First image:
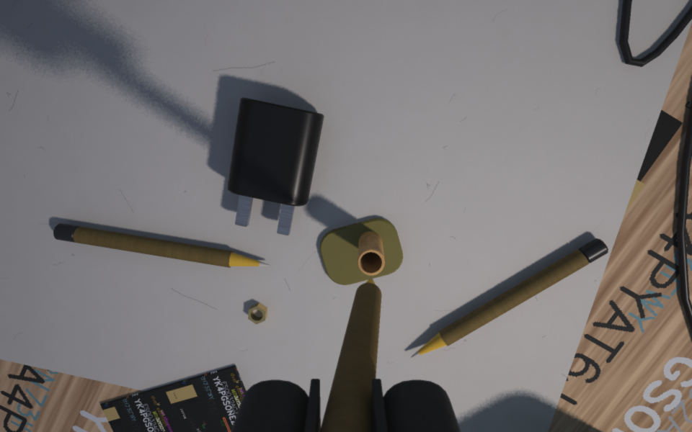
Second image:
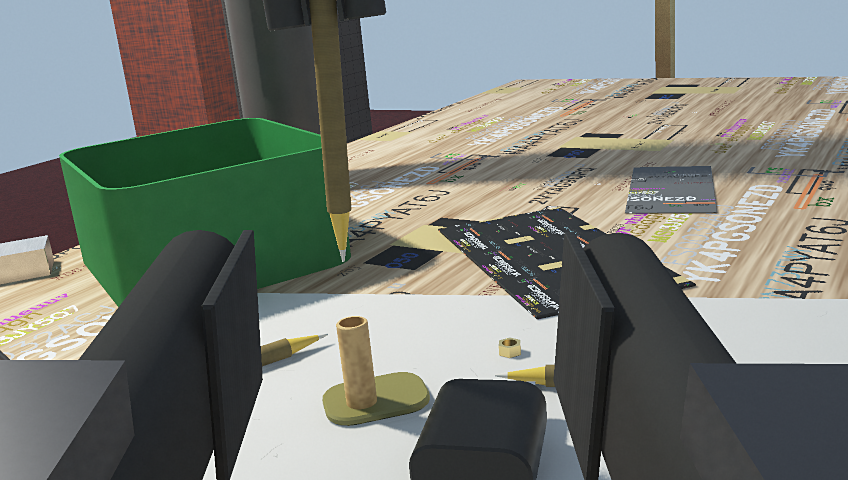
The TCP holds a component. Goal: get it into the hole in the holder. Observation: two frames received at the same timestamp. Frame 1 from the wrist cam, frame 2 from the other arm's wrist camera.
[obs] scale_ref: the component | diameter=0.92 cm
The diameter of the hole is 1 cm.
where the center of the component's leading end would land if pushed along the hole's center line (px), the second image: (351, 323)
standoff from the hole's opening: 26 mm

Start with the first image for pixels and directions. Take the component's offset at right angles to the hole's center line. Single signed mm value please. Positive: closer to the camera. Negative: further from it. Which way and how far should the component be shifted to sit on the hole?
-2

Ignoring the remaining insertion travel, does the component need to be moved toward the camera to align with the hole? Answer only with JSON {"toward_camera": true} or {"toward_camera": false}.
{"toward_camera": false}
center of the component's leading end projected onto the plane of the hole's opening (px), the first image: (370, 259)
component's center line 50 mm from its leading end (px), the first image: (363, 327)

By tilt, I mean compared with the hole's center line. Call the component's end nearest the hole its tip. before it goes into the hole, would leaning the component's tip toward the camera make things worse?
no

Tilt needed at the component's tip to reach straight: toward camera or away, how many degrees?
Toward, 3°
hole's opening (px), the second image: (351, 322)
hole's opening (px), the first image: (371, 262)
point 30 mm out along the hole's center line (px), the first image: (371, 285)

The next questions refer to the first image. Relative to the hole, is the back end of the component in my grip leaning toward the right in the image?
No

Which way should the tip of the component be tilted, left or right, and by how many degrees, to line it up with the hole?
Left, 3 degrees
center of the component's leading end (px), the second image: (343, 261)
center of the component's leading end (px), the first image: (371, 278)
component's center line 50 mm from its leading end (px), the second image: (333, 134)

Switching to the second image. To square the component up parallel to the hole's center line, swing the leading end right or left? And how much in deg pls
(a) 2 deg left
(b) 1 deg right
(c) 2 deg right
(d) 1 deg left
c
